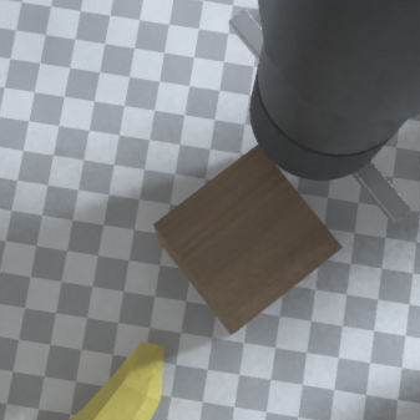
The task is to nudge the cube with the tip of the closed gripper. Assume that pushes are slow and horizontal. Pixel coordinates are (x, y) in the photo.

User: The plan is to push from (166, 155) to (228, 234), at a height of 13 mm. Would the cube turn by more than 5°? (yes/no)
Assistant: no
